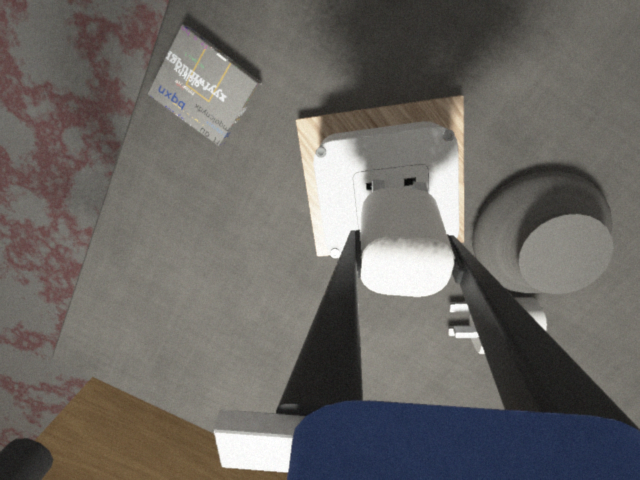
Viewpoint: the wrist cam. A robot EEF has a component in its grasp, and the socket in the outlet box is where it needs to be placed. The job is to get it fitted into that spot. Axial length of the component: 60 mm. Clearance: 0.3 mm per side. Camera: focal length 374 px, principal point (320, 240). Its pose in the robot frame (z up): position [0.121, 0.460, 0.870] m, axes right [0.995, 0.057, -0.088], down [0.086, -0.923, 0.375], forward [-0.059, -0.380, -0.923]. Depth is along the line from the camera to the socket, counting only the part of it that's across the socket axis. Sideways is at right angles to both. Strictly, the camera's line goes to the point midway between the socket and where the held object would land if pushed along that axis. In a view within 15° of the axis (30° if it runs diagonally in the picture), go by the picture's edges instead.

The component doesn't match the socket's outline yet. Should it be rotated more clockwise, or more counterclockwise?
It should be rotated more counterclockwise.
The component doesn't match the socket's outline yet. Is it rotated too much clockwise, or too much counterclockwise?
It's rotated too much clockwise.
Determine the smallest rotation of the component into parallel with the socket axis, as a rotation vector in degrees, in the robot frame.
[-13, 0, 0]
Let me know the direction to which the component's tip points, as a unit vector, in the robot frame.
[0.00, 0.23, -0.97]
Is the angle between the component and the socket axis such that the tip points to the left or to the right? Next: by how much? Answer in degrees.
Right, 5°
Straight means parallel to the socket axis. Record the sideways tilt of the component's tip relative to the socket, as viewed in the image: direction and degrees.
Right, 5°
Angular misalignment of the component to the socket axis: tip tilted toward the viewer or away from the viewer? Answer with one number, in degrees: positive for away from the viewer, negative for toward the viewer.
-12
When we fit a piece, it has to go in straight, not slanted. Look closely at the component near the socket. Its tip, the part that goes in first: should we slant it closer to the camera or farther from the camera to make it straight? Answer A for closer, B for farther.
B
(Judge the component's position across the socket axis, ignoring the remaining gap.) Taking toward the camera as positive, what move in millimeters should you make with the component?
-3.5 mm
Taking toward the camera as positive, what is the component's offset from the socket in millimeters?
3.5 mm
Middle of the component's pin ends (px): (395, 199)
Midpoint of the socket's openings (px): (391, 199)
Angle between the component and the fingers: 4°
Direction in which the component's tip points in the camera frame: [0.09, -0.58, 0.81]
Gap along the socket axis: 13.3 mm
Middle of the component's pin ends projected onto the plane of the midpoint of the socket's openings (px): (393, 192)
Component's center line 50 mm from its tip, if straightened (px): (407, 230)
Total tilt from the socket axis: 13°
